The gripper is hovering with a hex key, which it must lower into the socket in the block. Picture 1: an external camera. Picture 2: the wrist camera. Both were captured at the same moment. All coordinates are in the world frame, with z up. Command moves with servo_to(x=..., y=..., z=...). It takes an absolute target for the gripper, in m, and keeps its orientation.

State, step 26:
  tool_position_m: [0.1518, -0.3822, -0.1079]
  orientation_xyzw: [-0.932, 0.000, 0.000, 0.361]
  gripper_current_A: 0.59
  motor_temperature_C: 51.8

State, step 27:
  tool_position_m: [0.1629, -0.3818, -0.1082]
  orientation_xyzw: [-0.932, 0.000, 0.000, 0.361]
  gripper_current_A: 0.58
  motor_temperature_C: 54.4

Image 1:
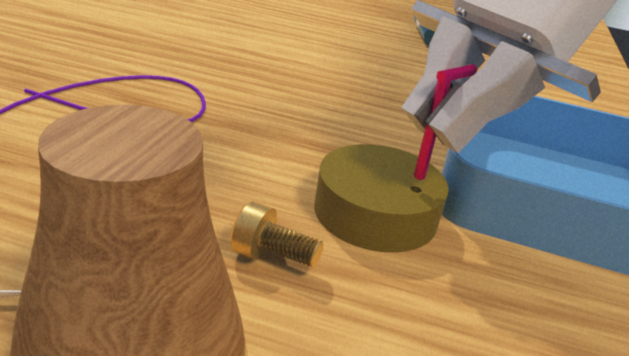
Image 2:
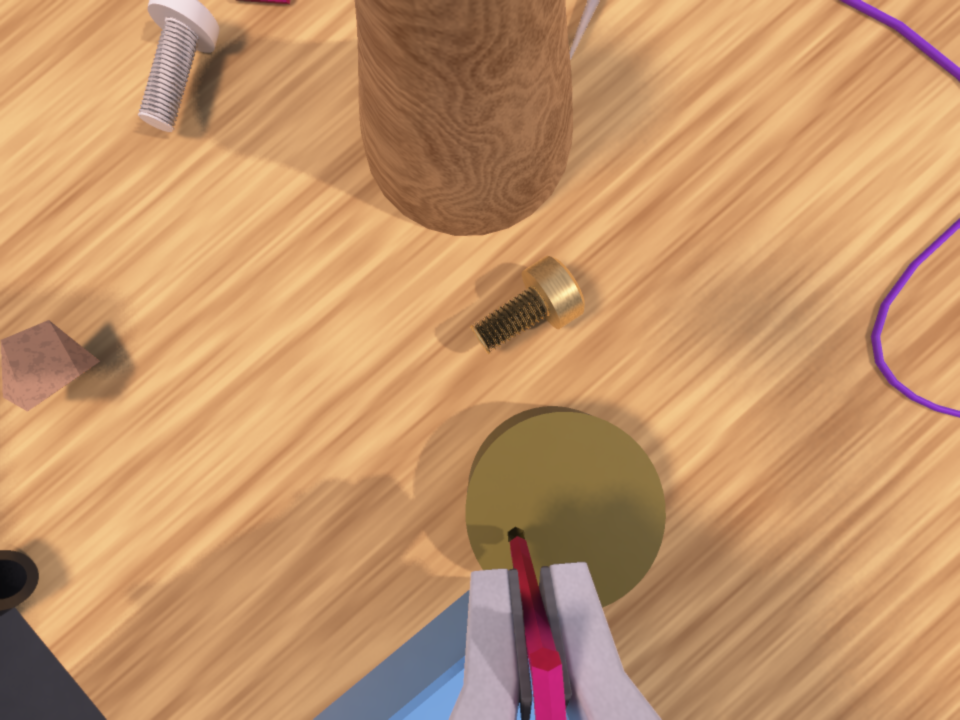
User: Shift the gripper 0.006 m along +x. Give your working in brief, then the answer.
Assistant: Now at [0.1629, -0.3818, -0.1082]
Move by [0.0060, 0.0000, 0.0000]
x: 0.1629 + 0.0060 = 0.1689
y: -0.3818 + 0.0000 = -0.3818
z: -0.1082 + 0.0000 = -0.1082
So: servo_to(x=0.1689, y=-0.3818, z=-0.1082)
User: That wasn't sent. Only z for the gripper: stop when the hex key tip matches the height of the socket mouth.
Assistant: servo_to(x=0.1629, y=-0.3818, z=-0.1147)
